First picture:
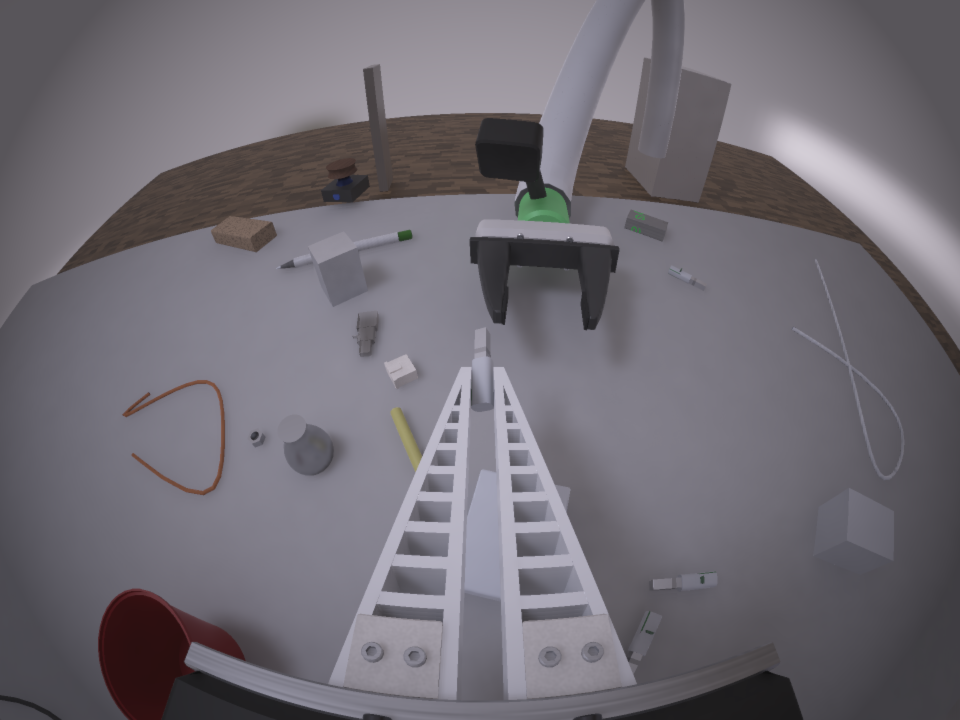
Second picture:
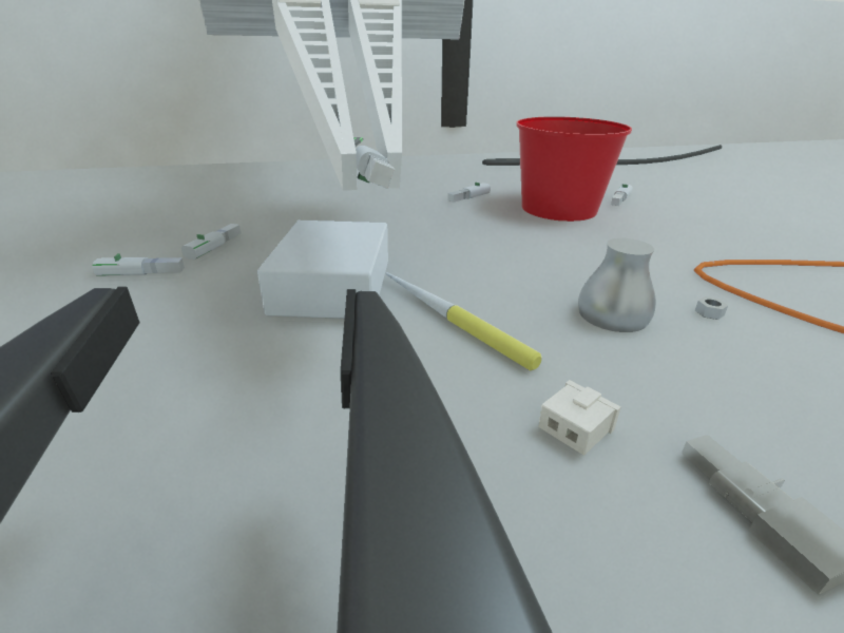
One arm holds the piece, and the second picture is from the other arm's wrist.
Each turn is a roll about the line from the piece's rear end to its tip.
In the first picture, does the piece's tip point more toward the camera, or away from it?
Away
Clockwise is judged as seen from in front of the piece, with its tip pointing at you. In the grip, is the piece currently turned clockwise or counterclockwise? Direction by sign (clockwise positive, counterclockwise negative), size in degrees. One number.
23
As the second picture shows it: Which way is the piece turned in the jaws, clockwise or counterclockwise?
Clockwise
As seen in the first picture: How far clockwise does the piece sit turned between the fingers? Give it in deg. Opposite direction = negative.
-23
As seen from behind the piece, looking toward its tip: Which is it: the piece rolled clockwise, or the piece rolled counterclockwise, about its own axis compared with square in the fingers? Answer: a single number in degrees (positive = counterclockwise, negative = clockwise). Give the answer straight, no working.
23
